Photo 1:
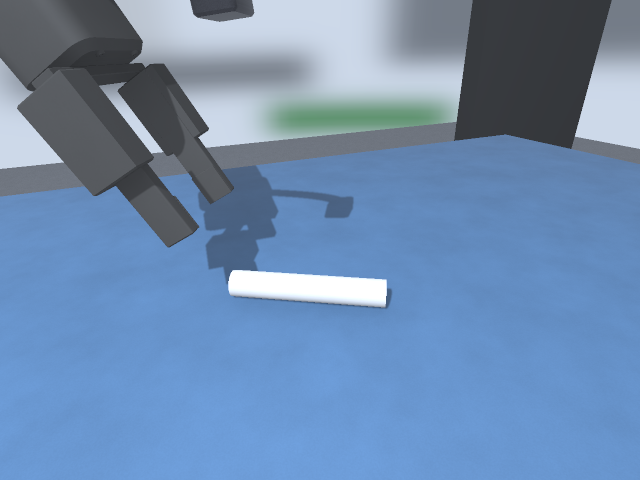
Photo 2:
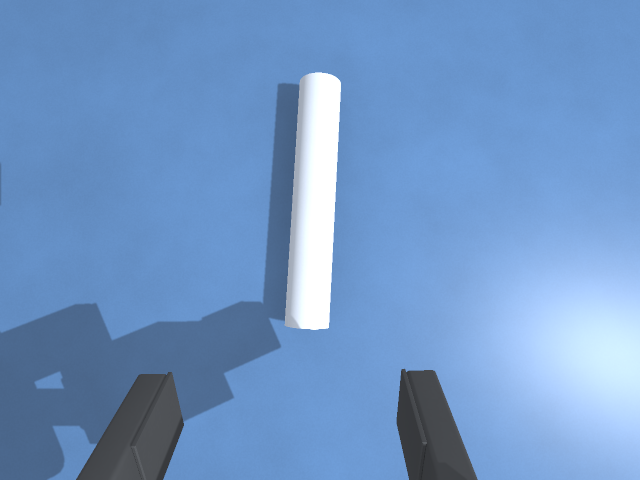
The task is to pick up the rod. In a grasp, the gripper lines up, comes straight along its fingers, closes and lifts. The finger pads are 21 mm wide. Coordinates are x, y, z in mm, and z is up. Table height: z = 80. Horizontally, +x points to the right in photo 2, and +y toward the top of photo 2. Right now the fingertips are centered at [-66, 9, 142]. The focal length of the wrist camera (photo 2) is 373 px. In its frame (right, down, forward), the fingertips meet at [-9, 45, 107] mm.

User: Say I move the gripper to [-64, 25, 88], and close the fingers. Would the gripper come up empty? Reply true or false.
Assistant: false

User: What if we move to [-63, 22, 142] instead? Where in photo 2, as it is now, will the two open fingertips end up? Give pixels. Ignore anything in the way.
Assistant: [188, 351] and [405, 348]
